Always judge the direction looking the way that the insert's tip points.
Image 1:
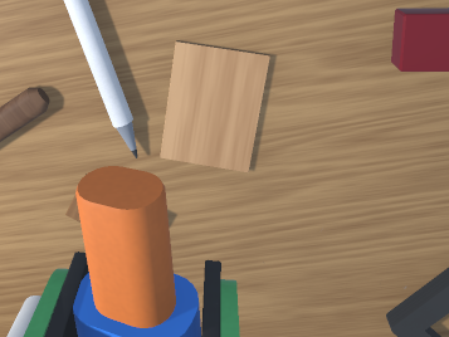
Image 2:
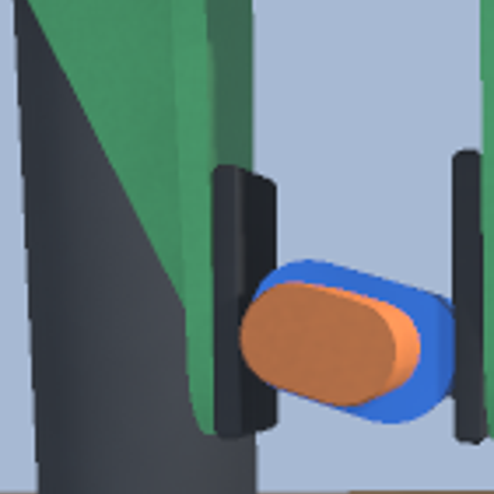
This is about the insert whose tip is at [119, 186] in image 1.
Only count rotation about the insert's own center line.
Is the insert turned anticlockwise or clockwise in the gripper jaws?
Anticlockwise

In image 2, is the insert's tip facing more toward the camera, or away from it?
Toward

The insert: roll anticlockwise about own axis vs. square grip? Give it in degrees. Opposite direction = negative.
+18
